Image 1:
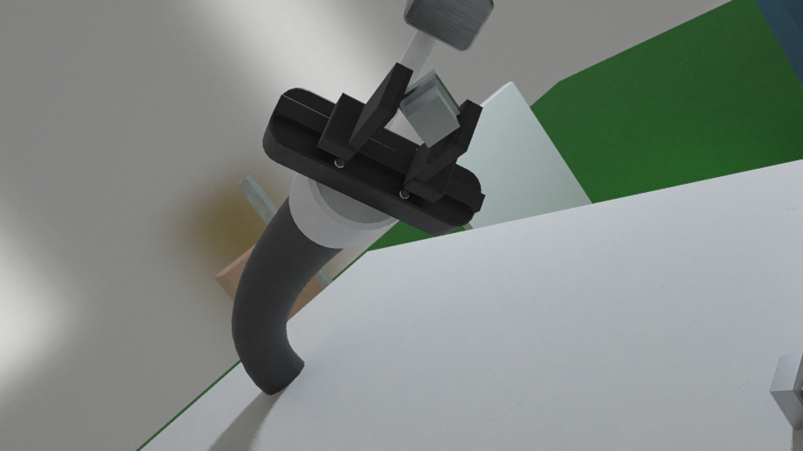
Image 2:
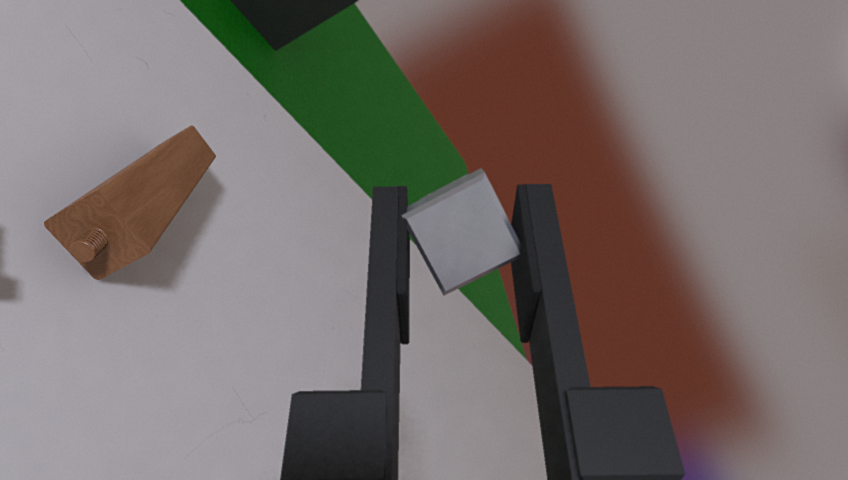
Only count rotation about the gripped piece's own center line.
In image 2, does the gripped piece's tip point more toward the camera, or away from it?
Away
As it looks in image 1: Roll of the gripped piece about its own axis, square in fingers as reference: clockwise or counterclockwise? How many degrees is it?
Clockwise, 27°
